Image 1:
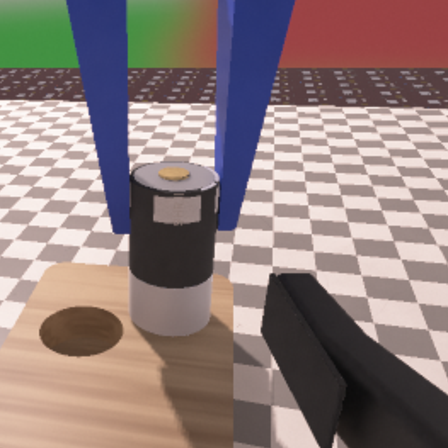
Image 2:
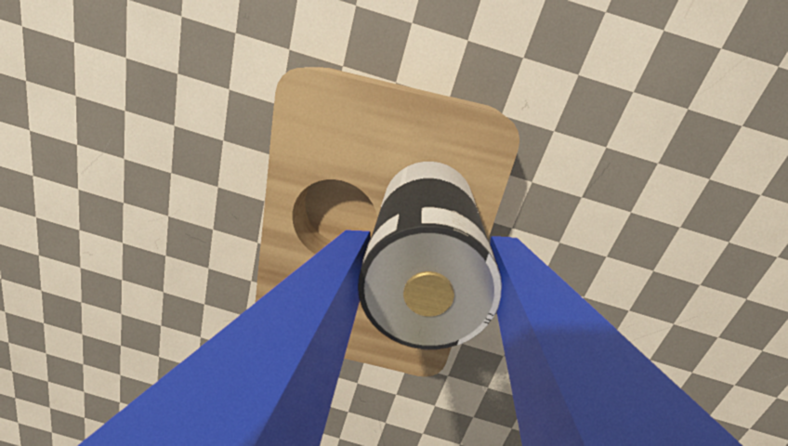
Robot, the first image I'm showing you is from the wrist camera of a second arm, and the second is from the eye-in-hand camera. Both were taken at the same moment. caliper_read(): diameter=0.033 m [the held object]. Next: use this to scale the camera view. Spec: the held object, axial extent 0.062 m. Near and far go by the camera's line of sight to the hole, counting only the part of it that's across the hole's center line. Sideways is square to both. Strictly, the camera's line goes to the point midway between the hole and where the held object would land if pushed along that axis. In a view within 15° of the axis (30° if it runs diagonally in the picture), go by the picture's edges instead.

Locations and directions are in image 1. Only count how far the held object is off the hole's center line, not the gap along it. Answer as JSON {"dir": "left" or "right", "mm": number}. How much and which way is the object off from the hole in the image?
{"dir": "right", "mm": 35.8}
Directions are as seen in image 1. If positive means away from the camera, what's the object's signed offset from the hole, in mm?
+9.9 mm
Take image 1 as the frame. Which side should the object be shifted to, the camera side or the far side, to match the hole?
The camera side, 9.9 mm.
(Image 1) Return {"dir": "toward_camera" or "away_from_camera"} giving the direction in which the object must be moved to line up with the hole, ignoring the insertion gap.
{"dir": "toward_camera"}
